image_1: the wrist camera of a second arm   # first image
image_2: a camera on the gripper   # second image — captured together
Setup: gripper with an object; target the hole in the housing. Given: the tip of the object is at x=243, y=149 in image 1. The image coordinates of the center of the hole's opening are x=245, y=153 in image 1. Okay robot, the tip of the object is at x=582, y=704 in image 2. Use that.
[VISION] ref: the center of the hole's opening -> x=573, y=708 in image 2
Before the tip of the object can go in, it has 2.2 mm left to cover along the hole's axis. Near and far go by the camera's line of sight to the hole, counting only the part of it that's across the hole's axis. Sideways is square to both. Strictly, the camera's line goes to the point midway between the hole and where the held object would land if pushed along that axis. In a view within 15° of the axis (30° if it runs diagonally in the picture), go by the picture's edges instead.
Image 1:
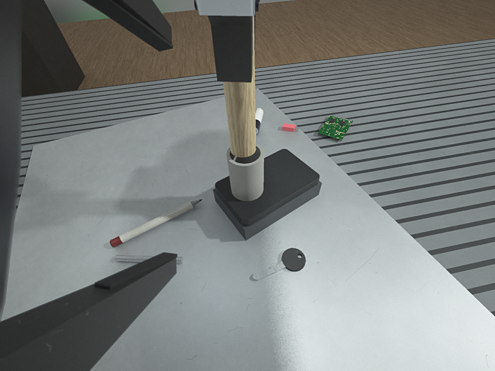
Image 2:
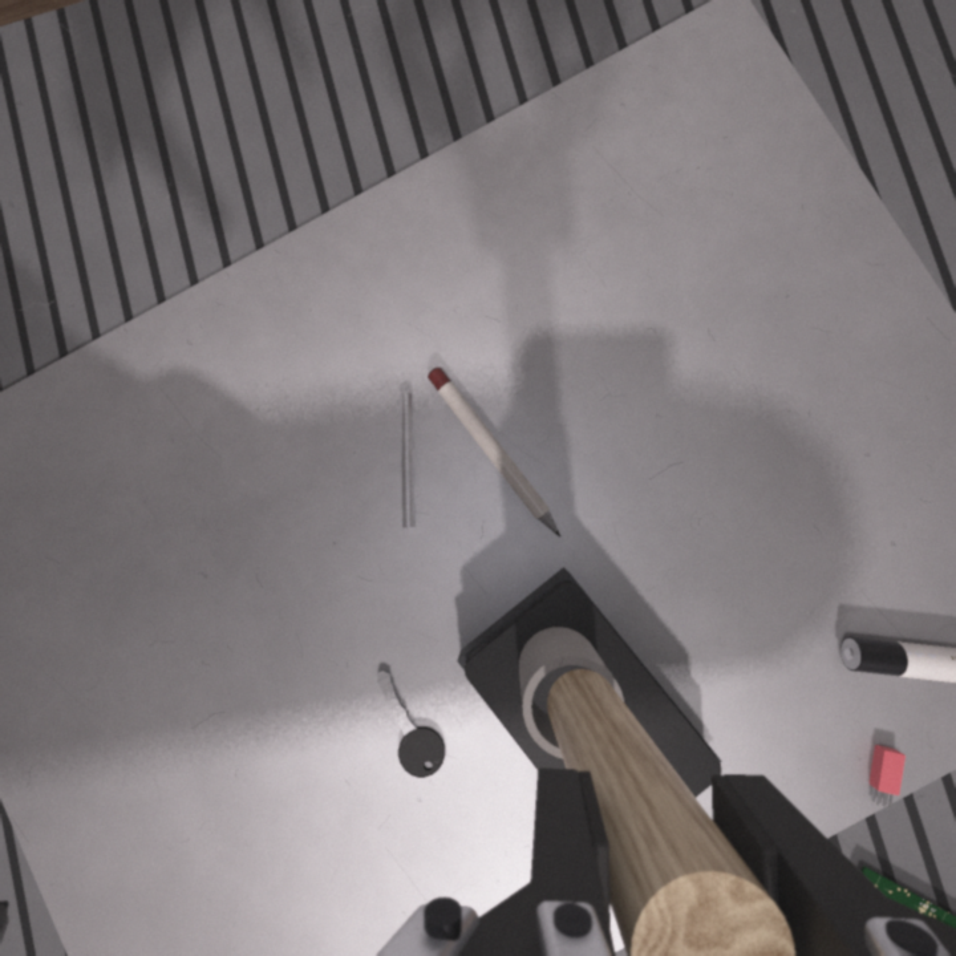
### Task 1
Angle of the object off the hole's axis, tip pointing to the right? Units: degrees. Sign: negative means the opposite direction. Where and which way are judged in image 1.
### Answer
0
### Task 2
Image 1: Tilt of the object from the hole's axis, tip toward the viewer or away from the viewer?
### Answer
Toward
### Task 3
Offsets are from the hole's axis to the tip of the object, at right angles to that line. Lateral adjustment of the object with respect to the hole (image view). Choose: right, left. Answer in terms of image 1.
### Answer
Right
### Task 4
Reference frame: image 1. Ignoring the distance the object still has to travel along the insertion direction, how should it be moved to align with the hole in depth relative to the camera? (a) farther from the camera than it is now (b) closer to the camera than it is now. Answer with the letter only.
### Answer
b
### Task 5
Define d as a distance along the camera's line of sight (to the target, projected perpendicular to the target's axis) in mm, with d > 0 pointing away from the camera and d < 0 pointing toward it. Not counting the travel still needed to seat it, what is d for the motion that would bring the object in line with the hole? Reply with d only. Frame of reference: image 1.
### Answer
-3
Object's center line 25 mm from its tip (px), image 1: x=241, y=123
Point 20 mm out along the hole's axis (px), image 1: x=243, y=133
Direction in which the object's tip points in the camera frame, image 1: [0.04, 0.69, 0.72]
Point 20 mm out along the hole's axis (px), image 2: x=582, y=733
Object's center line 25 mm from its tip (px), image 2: x=599, y=737
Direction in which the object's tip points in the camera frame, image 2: [0.01, 0.07, 1.00]
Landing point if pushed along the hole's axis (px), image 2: x=581, y=702
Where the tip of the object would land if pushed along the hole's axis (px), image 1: x=243, y=151
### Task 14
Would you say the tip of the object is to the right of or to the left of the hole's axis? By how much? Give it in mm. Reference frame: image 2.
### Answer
3 mm right
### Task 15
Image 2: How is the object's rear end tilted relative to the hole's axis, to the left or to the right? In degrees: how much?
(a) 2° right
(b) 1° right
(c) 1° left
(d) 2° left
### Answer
a
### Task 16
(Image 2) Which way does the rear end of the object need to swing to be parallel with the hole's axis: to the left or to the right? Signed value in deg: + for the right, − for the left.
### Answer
-2
